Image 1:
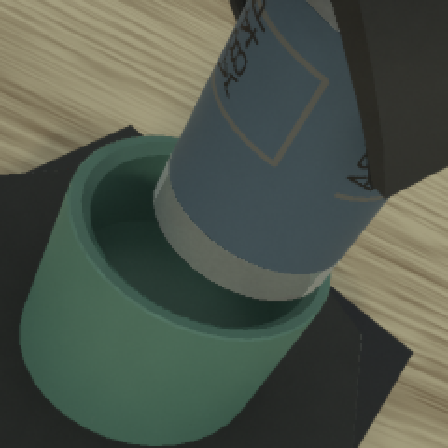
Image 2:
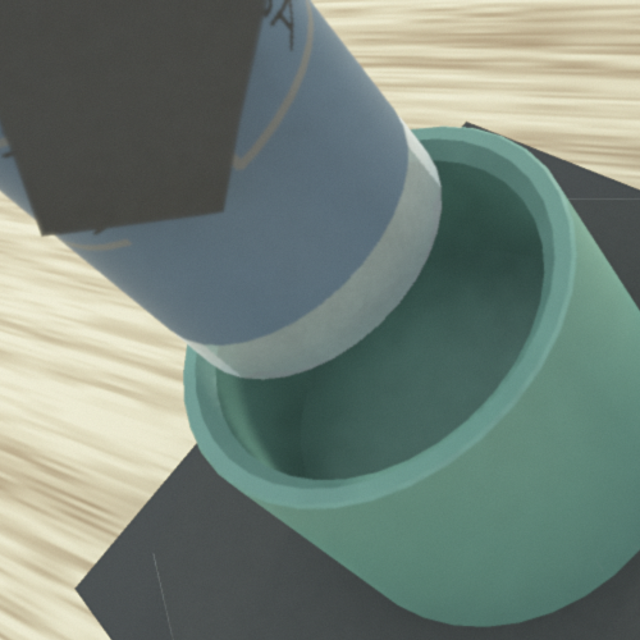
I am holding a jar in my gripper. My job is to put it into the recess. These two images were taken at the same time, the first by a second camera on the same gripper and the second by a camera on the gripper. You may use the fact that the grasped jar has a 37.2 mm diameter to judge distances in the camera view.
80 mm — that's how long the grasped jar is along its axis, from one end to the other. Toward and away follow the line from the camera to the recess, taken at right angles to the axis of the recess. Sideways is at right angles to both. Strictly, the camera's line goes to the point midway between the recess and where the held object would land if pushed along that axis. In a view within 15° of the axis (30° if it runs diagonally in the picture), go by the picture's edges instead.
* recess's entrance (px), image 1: x=213, y=229
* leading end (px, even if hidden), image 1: x=243, y=231
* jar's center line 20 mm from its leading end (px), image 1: x=288, y=162
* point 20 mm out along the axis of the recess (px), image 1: x=252, y=160
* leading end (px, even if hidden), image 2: x=313, y=256
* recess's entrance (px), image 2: x=358, y=303
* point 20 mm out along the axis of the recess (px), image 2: x=271, y=212
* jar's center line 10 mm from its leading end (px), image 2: x=269, y=210
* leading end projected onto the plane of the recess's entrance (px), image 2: x=336, y=279
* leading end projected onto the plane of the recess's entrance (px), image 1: x=233, y=249

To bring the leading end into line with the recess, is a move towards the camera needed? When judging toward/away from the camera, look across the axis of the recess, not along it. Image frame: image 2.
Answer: yes

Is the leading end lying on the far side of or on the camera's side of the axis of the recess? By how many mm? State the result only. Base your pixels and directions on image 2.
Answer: 5.9 mm to the far side

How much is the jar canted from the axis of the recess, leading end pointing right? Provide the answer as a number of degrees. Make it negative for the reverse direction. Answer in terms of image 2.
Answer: 0
